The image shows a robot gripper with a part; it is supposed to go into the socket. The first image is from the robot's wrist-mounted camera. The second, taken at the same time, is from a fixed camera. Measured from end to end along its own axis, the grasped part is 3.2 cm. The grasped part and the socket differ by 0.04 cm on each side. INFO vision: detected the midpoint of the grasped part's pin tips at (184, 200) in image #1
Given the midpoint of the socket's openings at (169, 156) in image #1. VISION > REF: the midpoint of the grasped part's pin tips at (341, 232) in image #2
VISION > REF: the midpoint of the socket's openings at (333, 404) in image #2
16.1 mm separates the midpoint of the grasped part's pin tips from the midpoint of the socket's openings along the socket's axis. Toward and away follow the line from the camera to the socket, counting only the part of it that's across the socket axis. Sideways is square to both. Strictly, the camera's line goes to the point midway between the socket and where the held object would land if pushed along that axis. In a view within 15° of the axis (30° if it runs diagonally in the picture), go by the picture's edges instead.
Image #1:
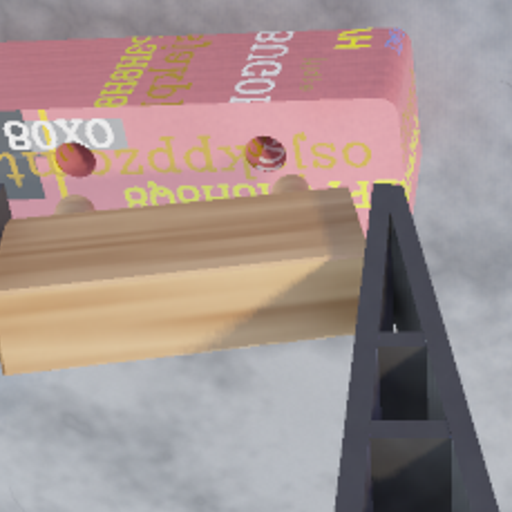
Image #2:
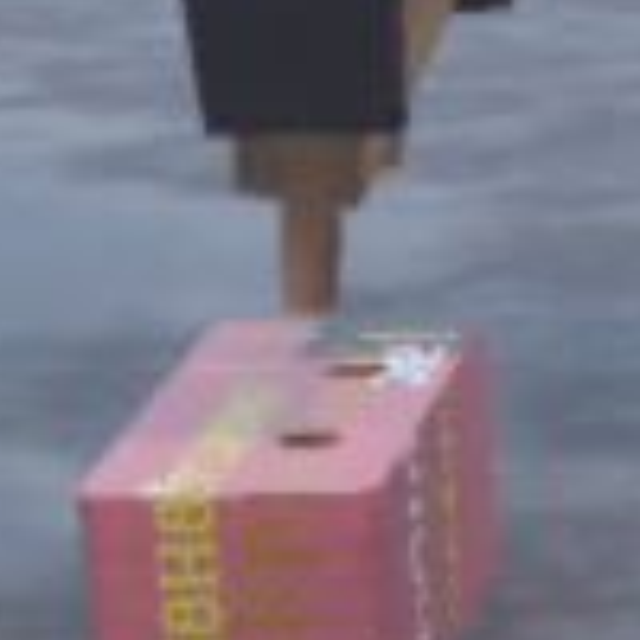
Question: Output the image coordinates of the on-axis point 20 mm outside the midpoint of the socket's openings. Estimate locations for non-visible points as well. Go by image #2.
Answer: (319, 173)

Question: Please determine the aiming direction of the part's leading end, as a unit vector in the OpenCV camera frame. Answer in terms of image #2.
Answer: [-0.08, 0.82, 0.57]

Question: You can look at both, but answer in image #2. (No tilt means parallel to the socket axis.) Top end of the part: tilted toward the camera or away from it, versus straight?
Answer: Toward

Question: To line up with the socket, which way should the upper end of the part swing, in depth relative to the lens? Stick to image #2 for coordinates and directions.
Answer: Away from the lens

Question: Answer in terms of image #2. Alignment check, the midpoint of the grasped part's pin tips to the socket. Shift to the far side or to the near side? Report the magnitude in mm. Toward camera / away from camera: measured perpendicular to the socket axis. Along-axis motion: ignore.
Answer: Far side, 6.8 mm

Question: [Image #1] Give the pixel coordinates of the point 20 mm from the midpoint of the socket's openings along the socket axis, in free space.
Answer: (134, 234)

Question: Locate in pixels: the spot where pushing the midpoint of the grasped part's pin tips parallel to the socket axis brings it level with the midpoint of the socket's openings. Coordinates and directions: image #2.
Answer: (353, 420)

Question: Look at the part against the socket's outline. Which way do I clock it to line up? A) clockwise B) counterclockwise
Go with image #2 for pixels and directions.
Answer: B

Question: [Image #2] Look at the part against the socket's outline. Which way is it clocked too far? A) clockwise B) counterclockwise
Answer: A

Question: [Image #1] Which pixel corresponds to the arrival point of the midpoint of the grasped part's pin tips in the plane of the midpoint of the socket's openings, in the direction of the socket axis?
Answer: (210, 139)

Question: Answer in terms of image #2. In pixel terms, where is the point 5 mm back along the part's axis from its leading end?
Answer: (343, 178)

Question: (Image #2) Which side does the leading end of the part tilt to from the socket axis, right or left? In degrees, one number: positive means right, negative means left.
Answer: -6

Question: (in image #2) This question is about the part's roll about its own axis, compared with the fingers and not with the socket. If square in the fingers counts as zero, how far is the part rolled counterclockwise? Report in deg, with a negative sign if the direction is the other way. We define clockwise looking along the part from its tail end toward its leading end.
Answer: 1

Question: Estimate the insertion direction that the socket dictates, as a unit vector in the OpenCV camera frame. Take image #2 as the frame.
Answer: [0.04, 0.94, 0.33]
